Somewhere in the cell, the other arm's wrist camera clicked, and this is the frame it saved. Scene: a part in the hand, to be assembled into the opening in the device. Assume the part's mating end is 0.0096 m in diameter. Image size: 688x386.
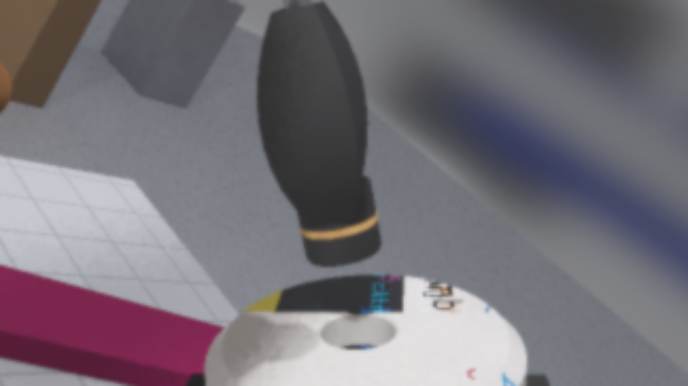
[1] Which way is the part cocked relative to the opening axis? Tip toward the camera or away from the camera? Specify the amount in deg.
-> toward, 3°
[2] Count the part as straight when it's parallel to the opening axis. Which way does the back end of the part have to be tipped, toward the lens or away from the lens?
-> Toward the lens
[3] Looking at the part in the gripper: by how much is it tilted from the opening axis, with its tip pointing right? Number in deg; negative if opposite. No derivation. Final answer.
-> 9
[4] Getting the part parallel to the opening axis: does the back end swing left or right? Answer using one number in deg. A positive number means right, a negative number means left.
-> 9
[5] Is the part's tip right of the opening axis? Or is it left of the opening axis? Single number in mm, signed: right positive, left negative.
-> -2
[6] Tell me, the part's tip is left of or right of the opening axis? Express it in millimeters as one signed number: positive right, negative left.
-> -2
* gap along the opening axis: 11 mm
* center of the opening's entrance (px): x=358, y=329
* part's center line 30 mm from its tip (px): x=300, y=14
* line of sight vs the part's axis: 70°
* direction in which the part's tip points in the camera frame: [0.16, 0.96, 0.22]
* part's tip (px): x=344, y=252
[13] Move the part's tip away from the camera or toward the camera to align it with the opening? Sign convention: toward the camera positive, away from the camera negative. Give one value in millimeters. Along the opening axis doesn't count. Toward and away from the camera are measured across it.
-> -1
